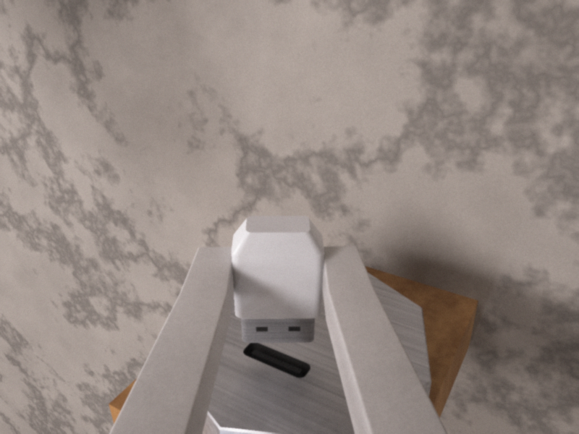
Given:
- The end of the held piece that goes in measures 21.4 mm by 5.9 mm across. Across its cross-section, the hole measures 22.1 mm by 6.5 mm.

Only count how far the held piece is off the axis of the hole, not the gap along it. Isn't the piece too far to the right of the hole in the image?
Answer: Yes
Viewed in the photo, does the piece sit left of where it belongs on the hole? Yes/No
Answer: No
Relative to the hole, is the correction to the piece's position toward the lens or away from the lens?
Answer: Toward the lens
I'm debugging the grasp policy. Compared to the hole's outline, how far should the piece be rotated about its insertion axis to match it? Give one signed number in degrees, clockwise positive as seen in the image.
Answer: 31°
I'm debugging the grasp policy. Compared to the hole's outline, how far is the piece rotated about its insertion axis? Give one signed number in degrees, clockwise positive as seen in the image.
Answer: -31°
